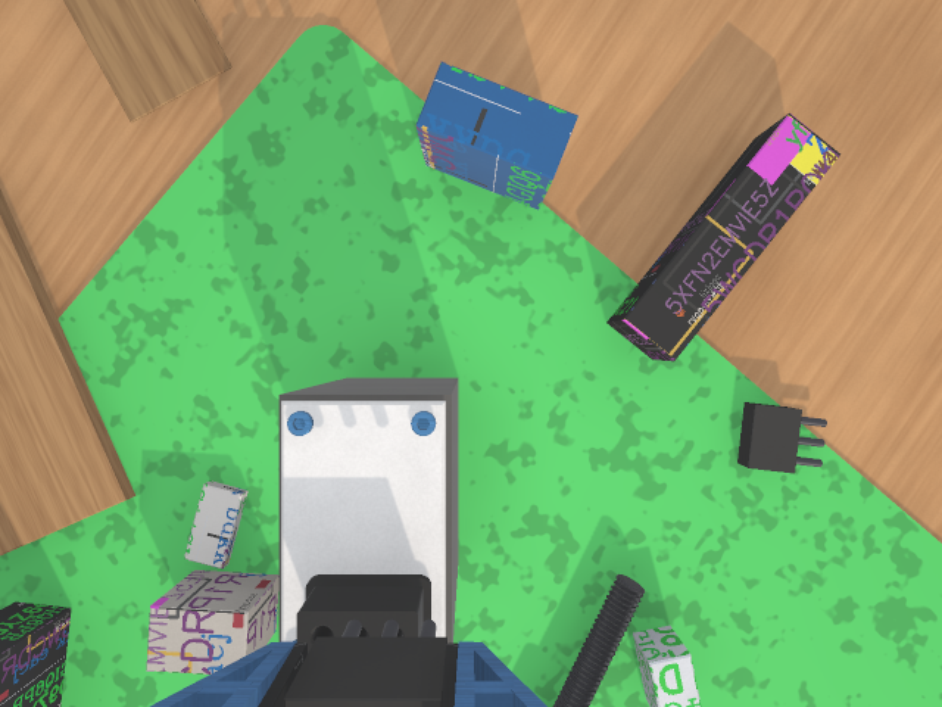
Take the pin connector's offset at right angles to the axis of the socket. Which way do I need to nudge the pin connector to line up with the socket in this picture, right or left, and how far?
Left, 6 mm
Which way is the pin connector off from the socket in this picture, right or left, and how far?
Right, 6 mm
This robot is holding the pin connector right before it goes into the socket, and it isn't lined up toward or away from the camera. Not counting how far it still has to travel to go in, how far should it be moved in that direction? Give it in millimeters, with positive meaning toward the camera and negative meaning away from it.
-9 mm
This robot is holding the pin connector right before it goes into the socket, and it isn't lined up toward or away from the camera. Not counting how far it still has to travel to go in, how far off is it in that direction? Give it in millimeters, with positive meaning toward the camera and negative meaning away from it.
+9 mm
